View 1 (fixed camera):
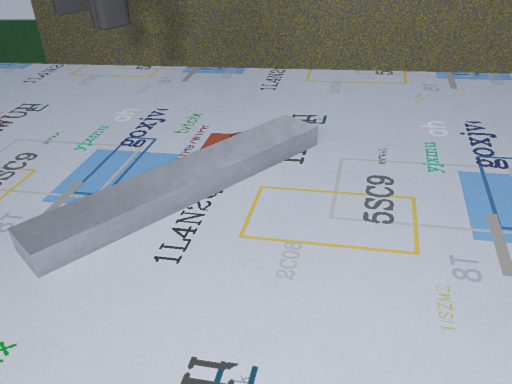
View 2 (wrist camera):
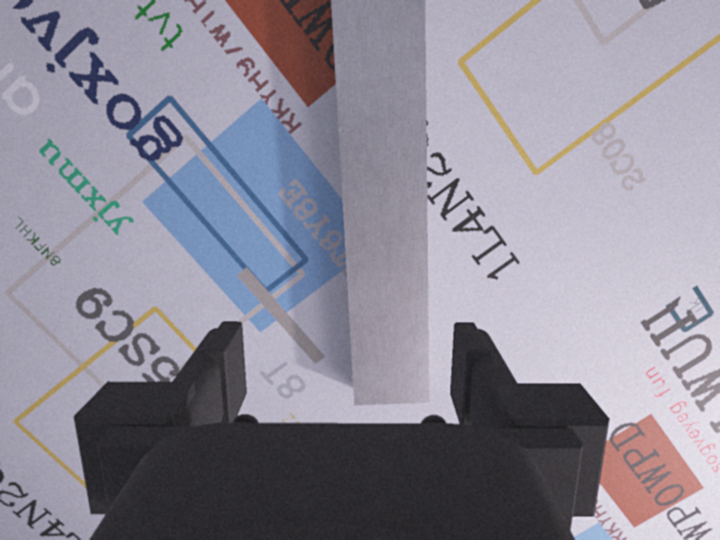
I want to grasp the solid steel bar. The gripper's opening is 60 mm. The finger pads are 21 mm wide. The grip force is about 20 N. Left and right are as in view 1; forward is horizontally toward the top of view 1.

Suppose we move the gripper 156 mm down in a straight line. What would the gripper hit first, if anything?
The solid steel bar
